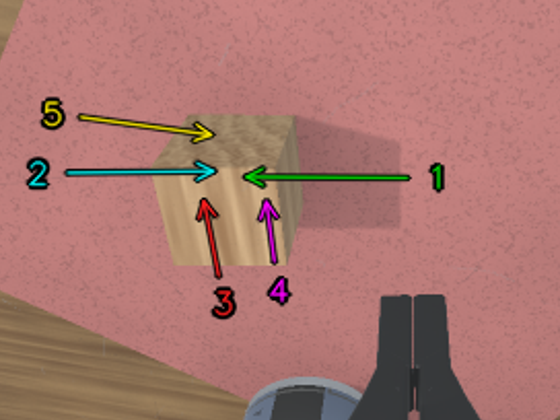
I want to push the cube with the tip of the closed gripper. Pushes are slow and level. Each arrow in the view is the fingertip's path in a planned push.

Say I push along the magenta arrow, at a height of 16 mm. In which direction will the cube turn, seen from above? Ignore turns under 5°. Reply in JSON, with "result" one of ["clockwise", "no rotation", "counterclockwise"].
{"result": "counterclockwise"}
